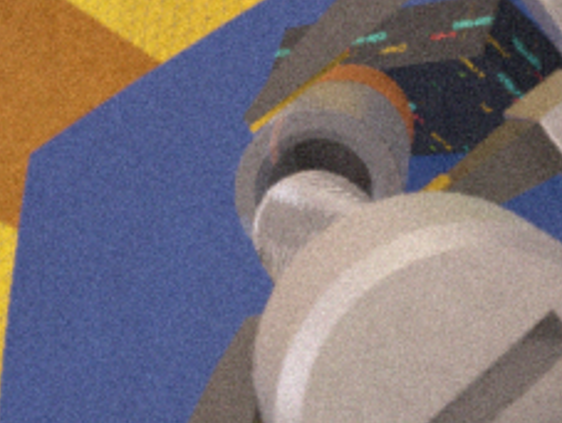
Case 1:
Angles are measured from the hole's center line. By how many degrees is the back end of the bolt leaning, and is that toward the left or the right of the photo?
17.7°, toward the right.

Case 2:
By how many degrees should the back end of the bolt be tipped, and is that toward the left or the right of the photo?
17.7°, toward the left.

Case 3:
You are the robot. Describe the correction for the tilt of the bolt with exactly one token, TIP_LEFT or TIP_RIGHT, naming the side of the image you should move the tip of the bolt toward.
TIP_RIGHT

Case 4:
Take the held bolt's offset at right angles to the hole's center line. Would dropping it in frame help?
Yes

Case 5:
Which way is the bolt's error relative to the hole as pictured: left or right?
Right
